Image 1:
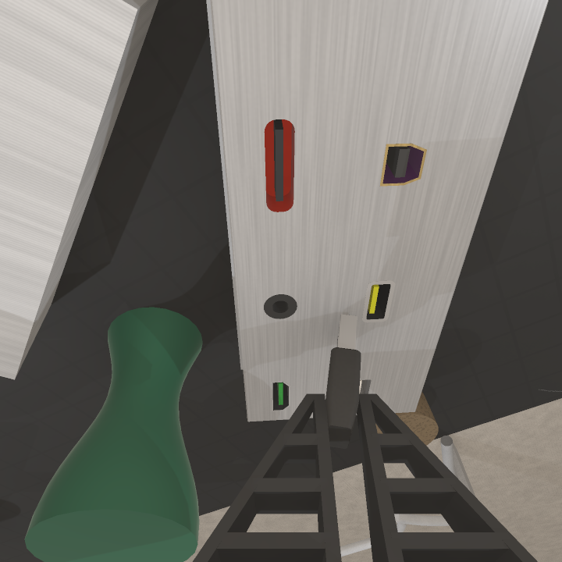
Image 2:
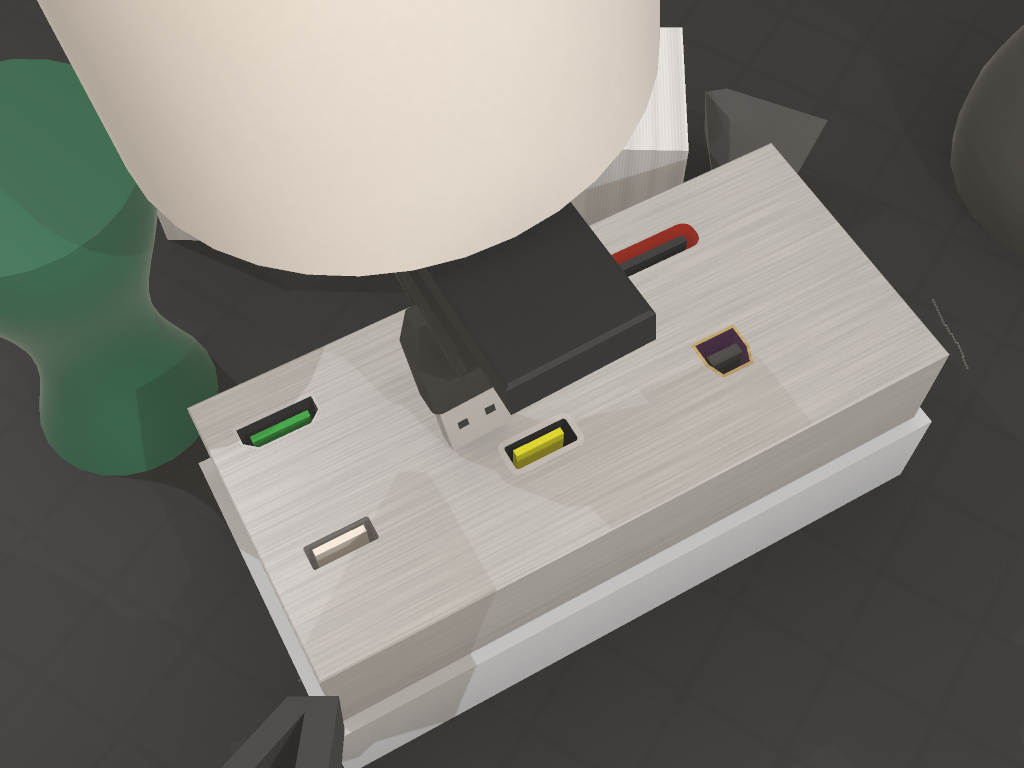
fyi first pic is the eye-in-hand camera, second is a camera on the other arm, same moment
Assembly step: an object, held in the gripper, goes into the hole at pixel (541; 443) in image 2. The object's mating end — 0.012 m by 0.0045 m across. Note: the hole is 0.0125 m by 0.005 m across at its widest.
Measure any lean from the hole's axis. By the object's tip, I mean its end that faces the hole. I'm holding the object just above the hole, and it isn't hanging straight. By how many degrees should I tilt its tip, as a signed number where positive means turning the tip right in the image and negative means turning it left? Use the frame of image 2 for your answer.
-9.9°
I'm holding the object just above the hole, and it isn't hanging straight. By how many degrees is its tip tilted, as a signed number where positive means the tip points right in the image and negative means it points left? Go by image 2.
9.9°
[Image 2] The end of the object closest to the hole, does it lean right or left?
It leans right.
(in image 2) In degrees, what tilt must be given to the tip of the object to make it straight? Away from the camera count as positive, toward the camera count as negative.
+9.9°
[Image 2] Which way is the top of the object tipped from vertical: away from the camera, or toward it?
away
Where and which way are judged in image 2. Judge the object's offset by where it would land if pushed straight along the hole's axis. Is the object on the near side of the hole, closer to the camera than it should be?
No
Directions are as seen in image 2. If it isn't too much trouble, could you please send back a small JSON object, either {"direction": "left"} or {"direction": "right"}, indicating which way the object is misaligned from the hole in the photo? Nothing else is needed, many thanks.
{"direction": "left"}
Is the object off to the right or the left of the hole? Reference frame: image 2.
It's off to the left.
